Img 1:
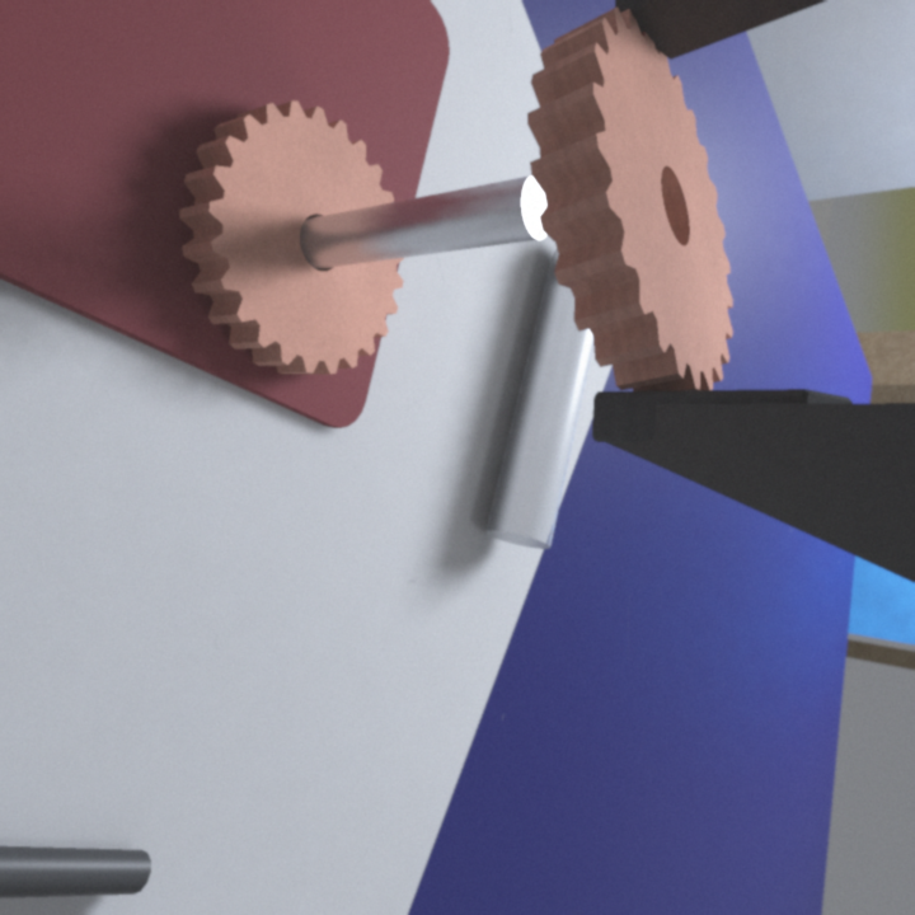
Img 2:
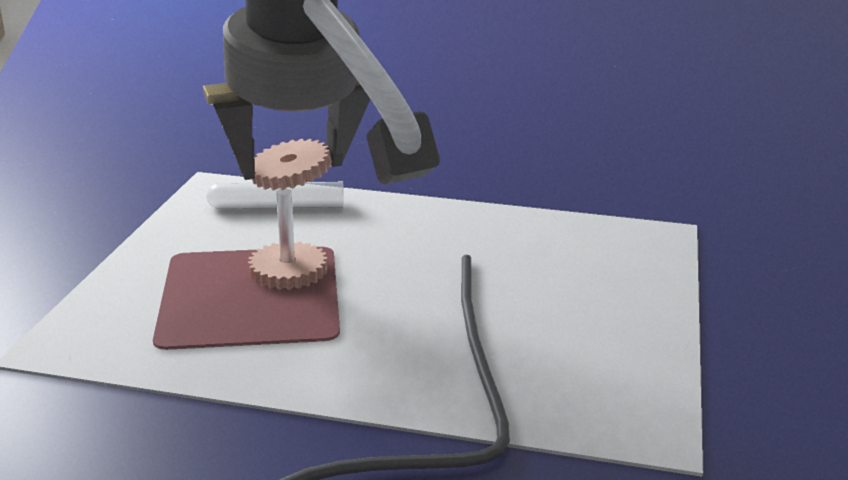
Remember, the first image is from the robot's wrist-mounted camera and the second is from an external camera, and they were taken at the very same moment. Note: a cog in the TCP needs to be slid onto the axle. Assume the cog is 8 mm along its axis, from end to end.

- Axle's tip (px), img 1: (537, 207)
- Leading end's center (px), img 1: (618, 225)
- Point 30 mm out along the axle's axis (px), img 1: (740, 174)
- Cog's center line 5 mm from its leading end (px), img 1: (653, 214)
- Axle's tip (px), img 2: (283, 191)
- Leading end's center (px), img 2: (291, 170)
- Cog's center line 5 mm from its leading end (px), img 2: (289, 162)
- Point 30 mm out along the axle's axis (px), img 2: (281, 146)
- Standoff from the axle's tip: 14.5 mm
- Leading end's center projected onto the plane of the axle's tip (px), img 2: (292, 191)
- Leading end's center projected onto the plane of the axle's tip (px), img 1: (529, 238)
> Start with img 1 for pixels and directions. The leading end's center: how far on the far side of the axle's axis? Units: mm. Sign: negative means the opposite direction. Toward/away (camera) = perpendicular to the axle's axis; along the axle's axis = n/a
-3.6
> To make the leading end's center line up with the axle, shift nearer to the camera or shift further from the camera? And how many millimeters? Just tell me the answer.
3.6 mm further
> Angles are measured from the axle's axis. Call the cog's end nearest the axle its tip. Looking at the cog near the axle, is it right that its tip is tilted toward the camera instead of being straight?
Yes
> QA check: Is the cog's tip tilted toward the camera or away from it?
The tip is tilted 4° toward the camera.
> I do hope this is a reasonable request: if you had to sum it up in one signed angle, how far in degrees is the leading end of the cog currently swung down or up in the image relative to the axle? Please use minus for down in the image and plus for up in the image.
-10°
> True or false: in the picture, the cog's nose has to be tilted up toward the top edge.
True
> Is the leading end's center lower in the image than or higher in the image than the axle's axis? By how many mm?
4.2 mm lower
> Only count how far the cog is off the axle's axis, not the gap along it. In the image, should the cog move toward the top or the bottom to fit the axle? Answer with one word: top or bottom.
top
